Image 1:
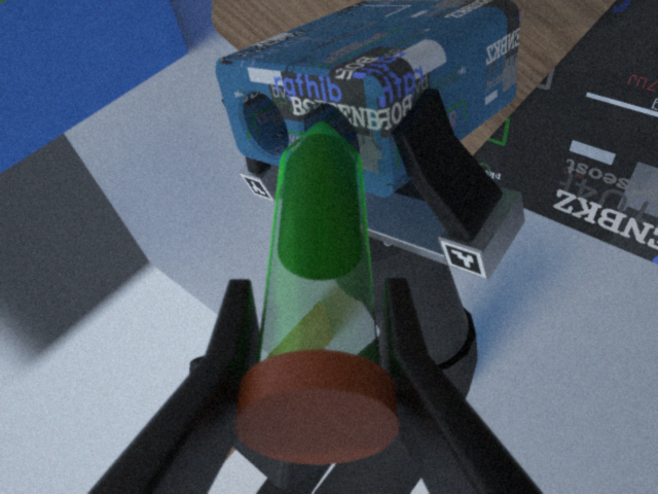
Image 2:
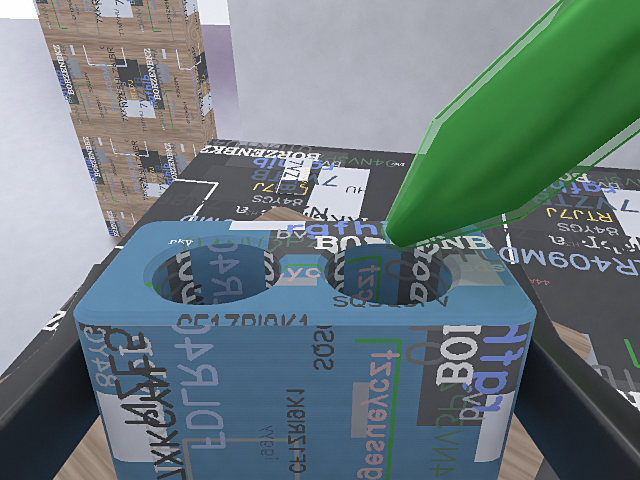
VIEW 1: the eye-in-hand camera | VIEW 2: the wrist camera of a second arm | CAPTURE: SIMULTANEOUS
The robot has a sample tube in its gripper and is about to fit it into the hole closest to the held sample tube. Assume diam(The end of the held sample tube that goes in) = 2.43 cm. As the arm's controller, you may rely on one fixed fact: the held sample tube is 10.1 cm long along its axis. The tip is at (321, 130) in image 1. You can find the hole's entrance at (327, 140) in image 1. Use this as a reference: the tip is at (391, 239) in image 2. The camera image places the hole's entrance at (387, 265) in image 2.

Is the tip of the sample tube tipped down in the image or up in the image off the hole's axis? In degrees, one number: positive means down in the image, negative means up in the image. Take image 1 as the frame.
-27

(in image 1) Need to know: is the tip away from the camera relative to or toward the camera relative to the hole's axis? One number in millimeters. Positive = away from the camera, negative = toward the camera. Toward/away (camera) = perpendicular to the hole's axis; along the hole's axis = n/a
-3.6

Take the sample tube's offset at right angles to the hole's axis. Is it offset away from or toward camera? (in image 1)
Toward

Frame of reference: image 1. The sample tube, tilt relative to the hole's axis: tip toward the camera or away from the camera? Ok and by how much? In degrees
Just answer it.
33° away

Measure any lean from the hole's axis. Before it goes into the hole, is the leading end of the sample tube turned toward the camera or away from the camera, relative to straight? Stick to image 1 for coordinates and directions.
away
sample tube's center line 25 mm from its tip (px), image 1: (320, 176)
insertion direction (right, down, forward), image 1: [0.67, -0.52, 0.54]
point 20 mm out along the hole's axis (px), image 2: (394, 167)
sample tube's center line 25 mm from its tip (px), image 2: (491, 155)
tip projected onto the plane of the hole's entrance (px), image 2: (390, 253)
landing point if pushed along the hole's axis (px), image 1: (328, 126)

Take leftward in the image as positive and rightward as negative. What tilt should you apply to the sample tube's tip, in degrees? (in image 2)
-42°

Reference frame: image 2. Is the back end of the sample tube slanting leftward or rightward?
It slants rightward.
